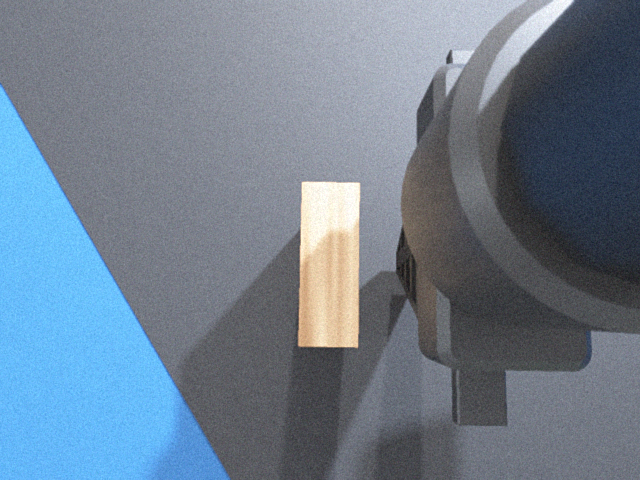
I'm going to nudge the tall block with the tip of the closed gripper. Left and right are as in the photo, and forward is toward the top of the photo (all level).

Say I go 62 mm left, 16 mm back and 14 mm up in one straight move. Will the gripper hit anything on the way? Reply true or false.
true
